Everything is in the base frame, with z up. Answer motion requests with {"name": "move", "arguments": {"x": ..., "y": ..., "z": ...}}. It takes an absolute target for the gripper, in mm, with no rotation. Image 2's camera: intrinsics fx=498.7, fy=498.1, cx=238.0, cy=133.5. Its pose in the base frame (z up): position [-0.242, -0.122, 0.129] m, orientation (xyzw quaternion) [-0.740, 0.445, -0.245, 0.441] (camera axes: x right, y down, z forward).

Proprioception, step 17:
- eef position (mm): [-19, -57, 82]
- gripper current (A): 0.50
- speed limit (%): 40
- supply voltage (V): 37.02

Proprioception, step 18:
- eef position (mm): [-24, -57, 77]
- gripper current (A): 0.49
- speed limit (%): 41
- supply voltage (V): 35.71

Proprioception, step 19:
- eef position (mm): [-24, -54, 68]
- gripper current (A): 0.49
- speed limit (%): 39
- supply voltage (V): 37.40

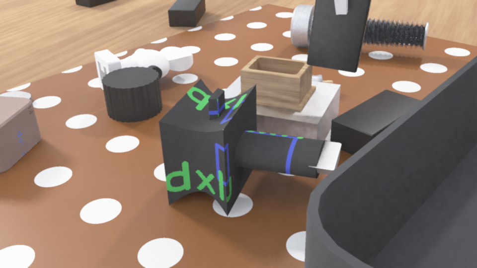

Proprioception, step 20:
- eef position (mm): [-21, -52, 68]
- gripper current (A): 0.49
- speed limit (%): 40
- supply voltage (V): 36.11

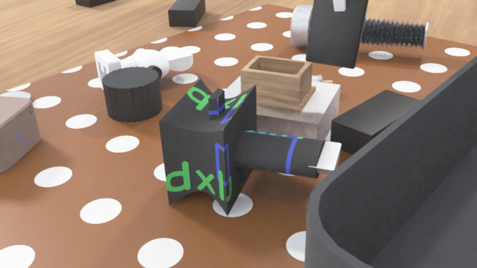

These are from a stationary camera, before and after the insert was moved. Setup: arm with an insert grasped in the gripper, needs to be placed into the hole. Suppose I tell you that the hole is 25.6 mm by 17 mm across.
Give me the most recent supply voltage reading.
36.11 V
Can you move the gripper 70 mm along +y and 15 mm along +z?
{"name": "move", "arguments": {"x": -21, "y": 18, "z": 83}}
